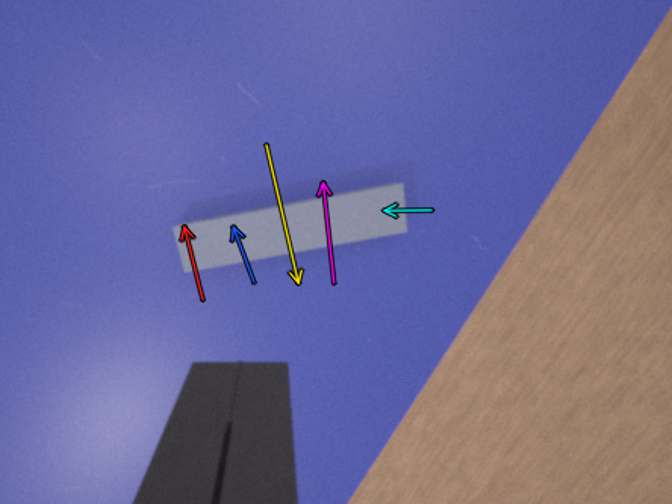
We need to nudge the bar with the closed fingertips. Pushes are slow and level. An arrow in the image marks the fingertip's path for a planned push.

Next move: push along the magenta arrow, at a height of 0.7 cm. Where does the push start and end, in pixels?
From (334, 283) to (323, 183)

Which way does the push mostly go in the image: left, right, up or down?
up

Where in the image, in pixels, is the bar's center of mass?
(289, 227)

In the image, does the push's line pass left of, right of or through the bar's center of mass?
Right of it

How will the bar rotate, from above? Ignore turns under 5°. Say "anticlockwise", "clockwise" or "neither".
anticlockwise
